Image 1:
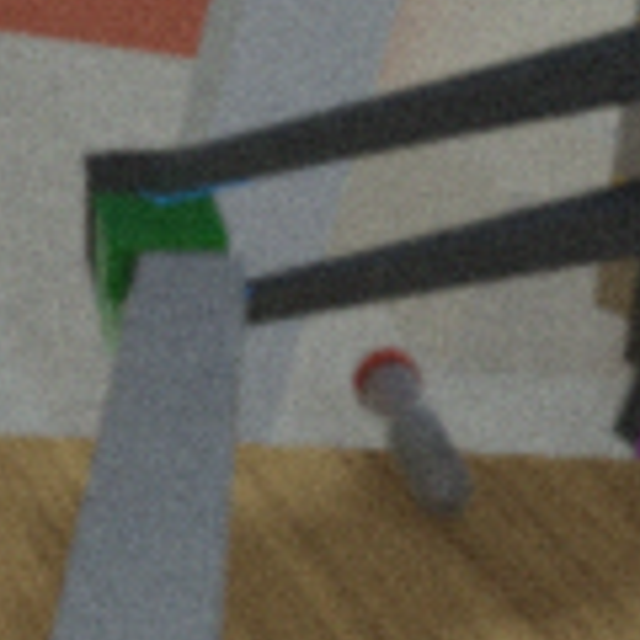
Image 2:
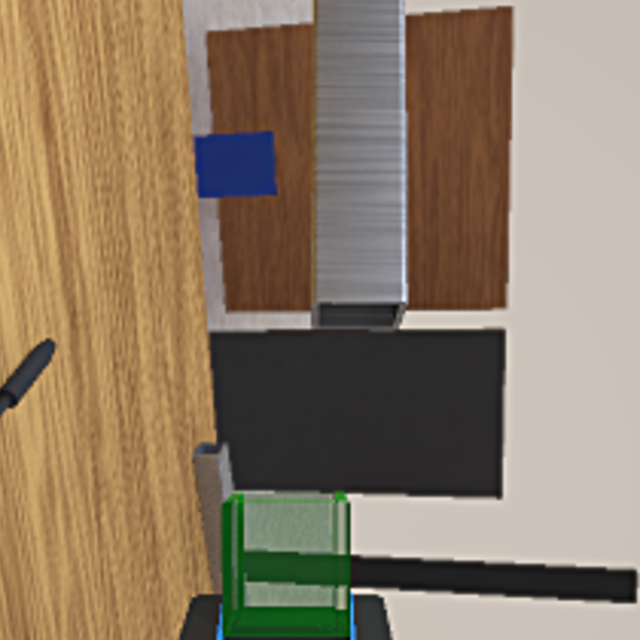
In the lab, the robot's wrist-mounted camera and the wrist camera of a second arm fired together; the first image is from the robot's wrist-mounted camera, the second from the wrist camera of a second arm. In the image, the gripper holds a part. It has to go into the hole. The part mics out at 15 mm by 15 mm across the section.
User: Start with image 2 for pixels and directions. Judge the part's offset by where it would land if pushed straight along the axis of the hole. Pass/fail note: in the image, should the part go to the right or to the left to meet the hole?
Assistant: To the left
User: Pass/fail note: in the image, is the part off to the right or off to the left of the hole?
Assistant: Off to the right
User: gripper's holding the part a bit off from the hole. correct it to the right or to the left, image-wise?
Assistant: to the left
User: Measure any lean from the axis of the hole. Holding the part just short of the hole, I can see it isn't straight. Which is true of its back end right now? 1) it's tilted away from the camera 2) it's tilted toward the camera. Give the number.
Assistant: 1
